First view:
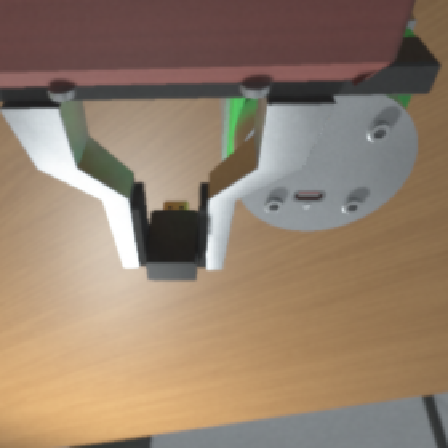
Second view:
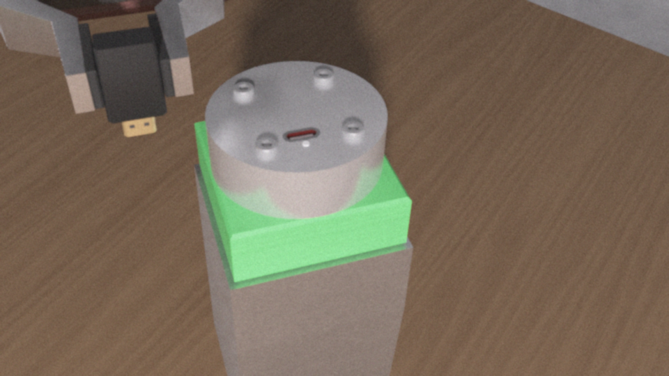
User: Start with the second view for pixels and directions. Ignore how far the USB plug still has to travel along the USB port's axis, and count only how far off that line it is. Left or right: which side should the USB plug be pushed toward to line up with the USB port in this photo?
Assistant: right

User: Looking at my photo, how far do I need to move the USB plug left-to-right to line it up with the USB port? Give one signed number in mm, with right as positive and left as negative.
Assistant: +42.5 mm

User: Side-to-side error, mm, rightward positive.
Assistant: -42.5 mm

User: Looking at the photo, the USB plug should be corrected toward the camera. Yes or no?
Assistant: No

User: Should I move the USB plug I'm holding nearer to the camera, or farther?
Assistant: I should move it farther.
